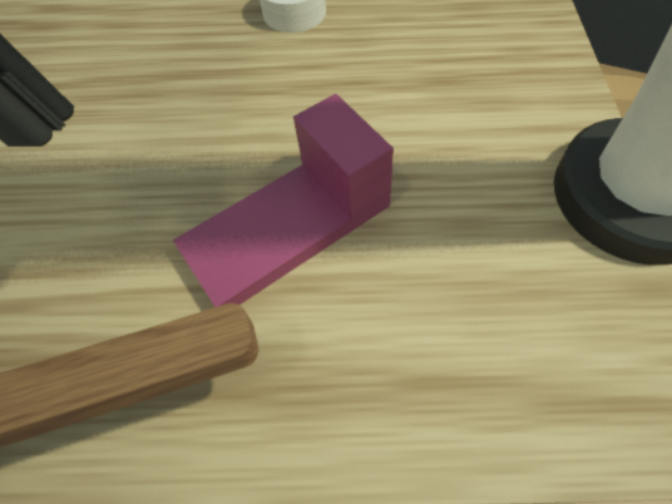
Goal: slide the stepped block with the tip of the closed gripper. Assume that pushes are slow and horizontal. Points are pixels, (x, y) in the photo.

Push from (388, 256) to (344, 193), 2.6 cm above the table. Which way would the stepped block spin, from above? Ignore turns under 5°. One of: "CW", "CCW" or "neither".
CCW

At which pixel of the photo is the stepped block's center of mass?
(311, 193)

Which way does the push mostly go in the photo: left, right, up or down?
up
